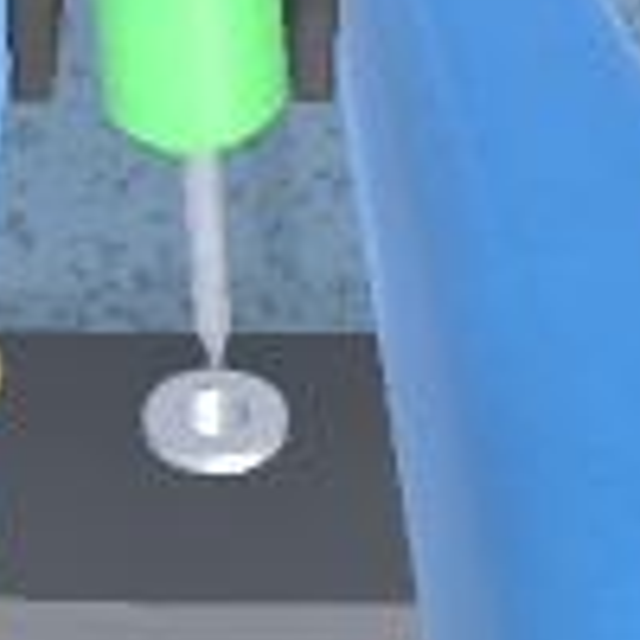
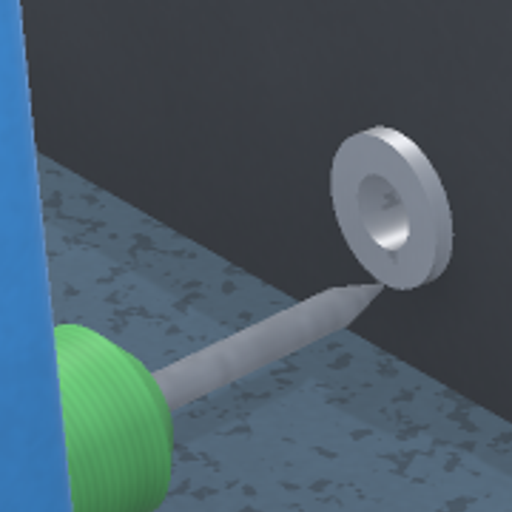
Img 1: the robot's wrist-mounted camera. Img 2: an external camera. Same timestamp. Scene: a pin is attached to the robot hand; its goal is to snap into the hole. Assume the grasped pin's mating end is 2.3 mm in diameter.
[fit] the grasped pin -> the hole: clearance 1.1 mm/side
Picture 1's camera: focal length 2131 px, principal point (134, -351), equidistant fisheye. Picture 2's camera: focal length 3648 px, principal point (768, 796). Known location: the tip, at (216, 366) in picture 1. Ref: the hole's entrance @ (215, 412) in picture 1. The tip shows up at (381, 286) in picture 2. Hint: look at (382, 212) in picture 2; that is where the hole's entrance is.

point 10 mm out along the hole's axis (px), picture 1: (217, 289)
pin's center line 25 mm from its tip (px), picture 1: (190, 38)
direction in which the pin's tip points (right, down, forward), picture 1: [0.08, 0.94, 0.32]
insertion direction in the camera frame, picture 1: [0.01, 0.94, 0.33]
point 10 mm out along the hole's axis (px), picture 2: (242, 266)
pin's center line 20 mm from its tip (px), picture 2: (114, 415)
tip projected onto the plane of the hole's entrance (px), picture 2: (384, 285)
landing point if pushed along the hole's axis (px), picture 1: (216, 368)

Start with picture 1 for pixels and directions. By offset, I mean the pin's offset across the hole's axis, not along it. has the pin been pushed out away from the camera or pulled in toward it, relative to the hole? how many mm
pushed out away from the camera, 4.6 mm

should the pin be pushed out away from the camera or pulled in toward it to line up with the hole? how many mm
pulled in toward the camera, 4.6 mm

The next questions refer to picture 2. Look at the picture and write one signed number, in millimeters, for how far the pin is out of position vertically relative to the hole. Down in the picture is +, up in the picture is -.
+3.8 mm
